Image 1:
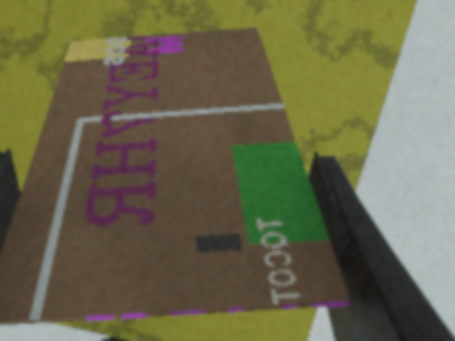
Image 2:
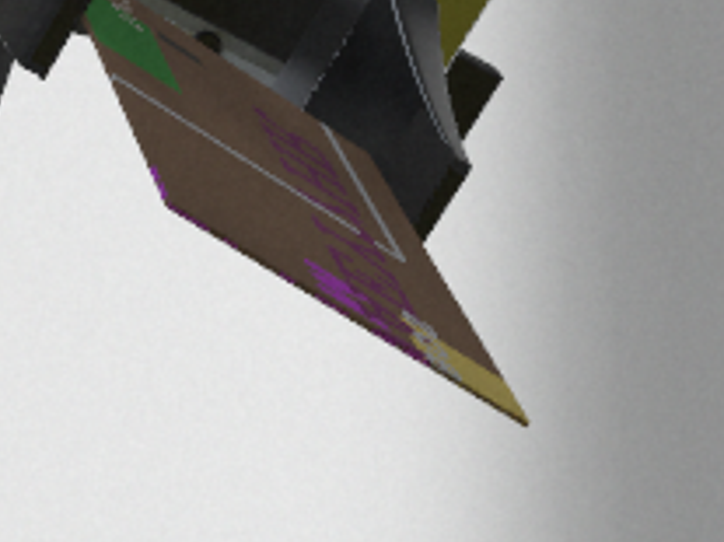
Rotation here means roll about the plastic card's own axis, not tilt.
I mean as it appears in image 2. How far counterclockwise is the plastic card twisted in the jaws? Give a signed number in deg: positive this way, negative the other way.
-6
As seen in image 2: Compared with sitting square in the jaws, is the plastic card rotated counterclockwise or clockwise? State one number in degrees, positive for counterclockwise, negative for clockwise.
-6
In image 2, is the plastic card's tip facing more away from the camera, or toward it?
toward
